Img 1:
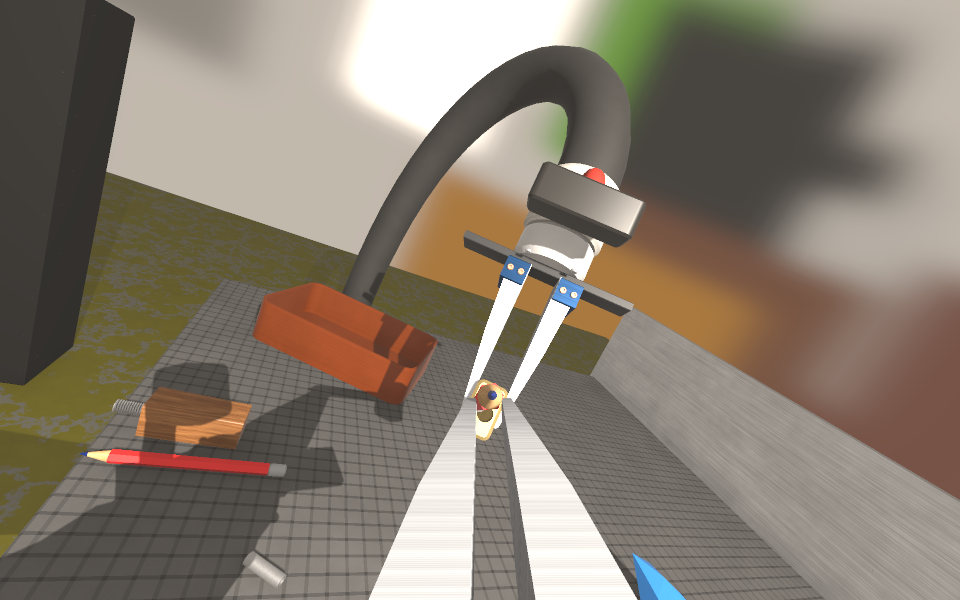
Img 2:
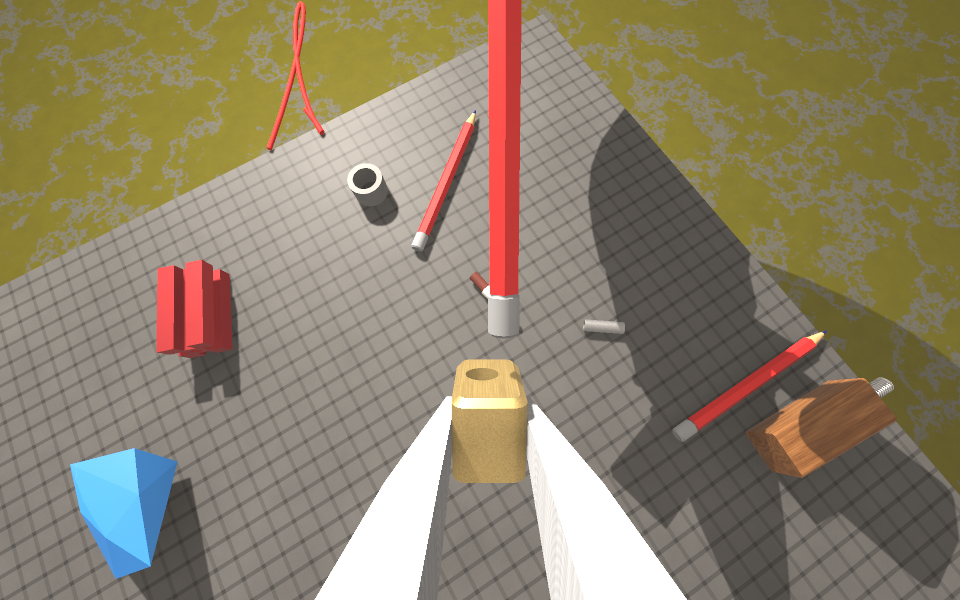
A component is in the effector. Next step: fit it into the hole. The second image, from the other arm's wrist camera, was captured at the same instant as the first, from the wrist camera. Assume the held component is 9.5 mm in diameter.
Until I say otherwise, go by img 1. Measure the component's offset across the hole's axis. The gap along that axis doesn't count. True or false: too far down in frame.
False

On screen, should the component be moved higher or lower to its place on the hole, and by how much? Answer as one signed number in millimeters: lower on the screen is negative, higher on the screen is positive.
-7 mm

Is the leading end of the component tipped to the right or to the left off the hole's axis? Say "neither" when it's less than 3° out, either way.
neither
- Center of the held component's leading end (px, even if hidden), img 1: (478, 403)
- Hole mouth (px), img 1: (485, 413)
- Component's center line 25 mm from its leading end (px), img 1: (480, 402)
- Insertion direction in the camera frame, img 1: [-0.01, 0.25, 0.97]
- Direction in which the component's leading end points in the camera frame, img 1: [-0.03, 0.27, 0.96]
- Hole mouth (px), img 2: (482, 373)
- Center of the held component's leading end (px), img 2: (503, 334)
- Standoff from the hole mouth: 14 mm
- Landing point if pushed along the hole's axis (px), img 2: (503, 378)
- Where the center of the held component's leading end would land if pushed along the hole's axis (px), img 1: (478, 403)

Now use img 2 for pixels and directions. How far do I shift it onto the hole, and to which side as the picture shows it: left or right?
7 mm to the left

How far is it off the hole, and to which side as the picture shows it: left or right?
7 mm to the right
